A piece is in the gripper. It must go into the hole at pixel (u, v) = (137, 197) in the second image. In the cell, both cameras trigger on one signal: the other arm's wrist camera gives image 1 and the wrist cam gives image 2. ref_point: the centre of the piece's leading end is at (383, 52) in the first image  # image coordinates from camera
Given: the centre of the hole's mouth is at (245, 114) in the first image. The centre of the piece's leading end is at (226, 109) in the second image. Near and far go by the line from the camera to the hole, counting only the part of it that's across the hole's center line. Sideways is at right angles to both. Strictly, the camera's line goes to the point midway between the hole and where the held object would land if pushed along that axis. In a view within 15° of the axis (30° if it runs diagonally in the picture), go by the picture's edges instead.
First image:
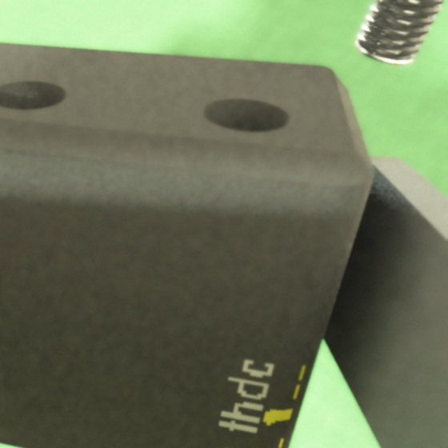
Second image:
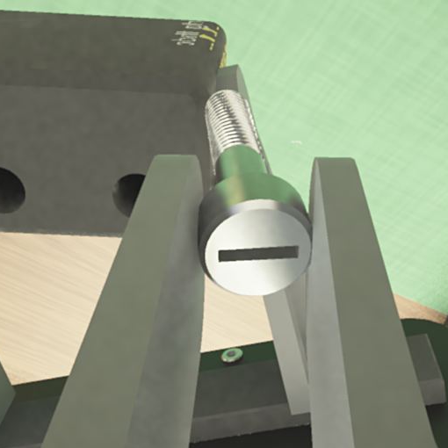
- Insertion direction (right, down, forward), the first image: [0.01, 0.82, 0.57]
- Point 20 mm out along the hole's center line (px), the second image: (110, 264)
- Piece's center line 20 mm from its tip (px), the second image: (243, 184)
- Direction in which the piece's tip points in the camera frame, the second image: [-0.14, -0.60, 0.79]
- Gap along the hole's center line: 2 mm
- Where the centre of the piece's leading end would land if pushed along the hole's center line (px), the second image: (227, 105)
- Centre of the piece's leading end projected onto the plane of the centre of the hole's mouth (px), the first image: (377, 72)

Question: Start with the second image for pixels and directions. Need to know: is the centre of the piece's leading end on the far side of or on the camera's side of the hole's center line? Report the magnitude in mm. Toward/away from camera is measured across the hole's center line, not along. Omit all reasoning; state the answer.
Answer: 18 mm to the camera's side

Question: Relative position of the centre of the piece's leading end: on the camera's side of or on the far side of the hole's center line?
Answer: Camera's side

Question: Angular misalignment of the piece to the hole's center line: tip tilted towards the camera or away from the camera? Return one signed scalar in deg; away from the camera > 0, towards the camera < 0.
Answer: -4

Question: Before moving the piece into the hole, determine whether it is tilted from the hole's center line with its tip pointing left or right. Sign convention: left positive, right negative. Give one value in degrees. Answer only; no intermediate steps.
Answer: 10

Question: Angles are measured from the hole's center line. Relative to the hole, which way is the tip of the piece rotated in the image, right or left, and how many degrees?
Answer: Left, 10 degrees

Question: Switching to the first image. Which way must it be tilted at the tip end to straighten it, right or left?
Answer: right

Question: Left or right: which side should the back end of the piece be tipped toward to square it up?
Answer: Left

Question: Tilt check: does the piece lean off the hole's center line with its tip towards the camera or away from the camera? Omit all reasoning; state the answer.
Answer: Away

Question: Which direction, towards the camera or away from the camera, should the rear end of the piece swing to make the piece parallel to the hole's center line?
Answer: Away
